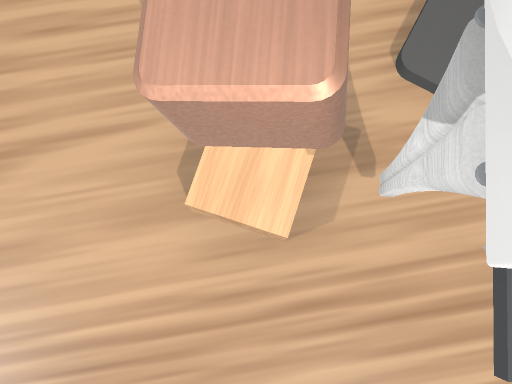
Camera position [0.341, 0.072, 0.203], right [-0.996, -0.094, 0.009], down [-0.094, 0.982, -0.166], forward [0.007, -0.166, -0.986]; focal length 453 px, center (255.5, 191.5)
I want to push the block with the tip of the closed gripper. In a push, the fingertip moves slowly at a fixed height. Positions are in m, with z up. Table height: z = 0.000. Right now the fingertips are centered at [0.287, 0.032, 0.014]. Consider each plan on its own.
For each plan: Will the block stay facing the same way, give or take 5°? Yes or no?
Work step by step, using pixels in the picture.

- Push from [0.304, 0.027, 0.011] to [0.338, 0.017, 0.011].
Center of mass: [253, 175]
Path: [347, 171] to [271, 142]
Looking along the push, its line passes 0.017 m right of the center of mass.
Pushing on the right turns it counterclockwise.
Answer: No

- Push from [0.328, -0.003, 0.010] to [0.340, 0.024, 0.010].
Center of mass: [253, 175]
Path: [296, 100] to [264, 157]
The line of the push goes through the center of mass.
That leaves almost no lever to turn it.
Answer: Yes

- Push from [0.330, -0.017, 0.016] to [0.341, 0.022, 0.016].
Center of mass: [253, 175]
Path: [296, 65] to [263, 150]
Looking along the push, its line passes 0.001 m left of the center of mass.
That leaves almost no lever to turn it.
Answer: Yes

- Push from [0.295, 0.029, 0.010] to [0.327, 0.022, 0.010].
Center of mass: [253, 175]
Path: [366, 177] to [294, 154]
Looking along the push, its line passes 0.015 m right of the center of mass.
Pushing on the right turns it counterclockwise.
Answer: No

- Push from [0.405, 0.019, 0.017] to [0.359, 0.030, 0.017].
Center of mass: [253, 175]
Path: [113, 128] to [220, 162]
The line of the push goes through the center of mass.
That leaves almost no lever to turn it.
Answer: Yes
